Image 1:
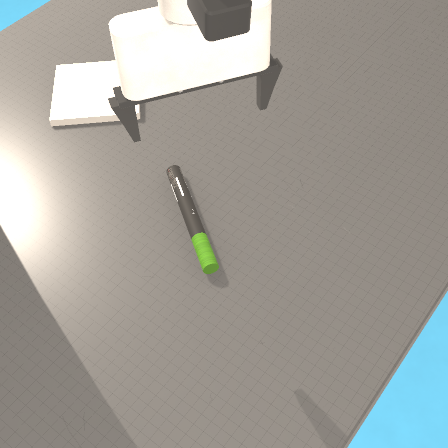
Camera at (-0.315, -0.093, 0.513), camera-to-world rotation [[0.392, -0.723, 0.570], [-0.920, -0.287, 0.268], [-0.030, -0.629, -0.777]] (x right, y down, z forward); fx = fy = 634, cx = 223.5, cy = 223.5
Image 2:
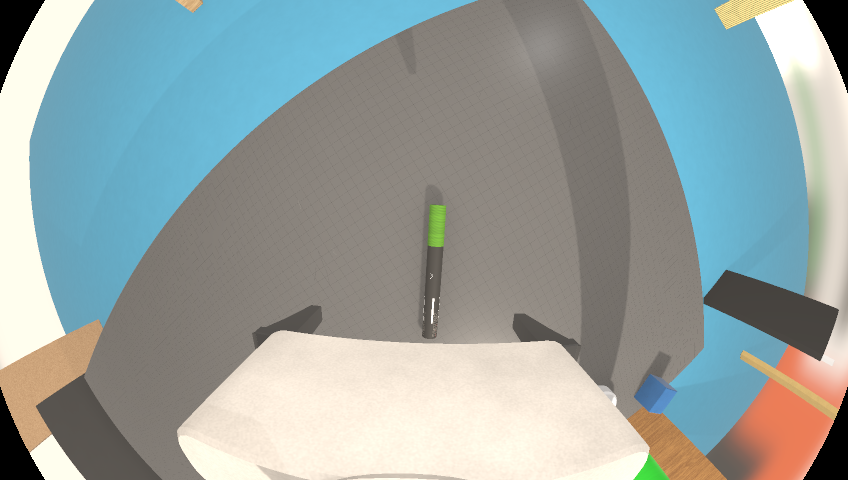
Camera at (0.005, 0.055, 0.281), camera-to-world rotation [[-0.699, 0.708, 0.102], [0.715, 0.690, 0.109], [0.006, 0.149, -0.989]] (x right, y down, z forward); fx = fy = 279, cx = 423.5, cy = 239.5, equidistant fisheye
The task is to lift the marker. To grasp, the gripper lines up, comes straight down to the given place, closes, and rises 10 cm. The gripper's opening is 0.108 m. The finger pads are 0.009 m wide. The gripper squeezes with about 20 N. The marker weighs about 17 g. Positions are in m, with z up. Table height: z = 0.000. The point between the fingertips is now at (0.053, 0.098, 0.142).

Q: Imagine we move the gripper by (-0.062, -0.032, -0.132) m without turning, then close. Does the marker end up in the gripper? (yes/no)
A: no

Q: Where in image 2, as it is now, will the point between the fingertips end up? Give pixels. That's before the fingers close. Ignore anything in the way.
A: (440, 196)
